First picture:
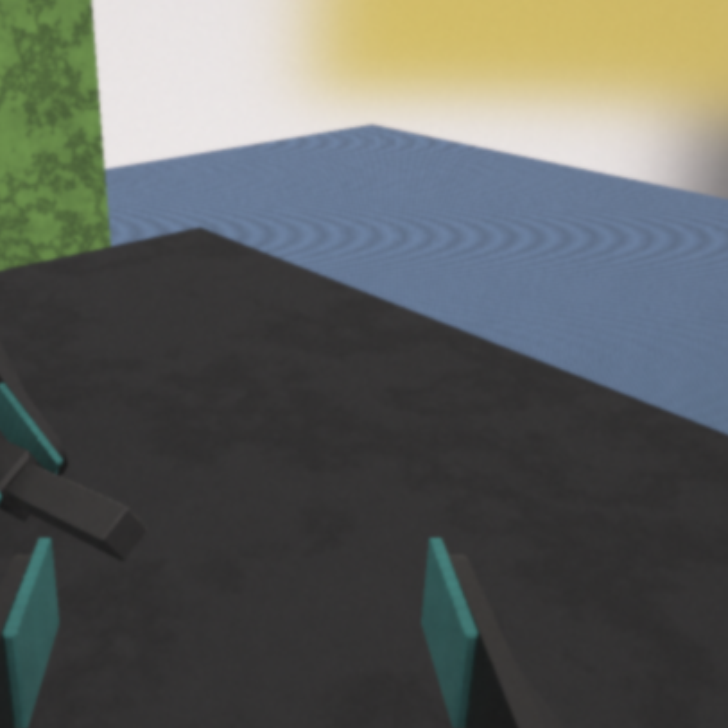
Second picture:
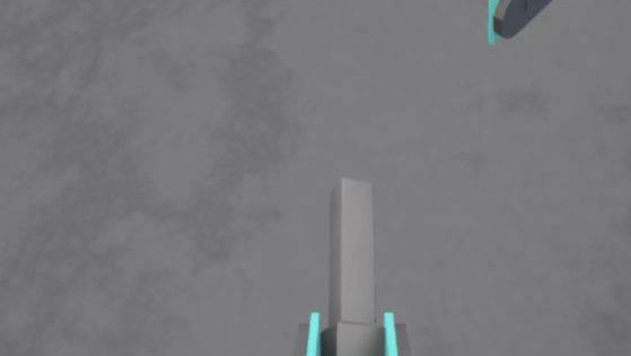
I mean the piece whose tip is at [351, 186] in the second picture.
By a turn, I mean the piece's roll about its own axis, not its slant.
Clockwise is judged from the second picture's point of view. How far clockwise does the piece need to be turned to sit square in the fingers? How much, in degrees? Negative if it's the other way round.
-23
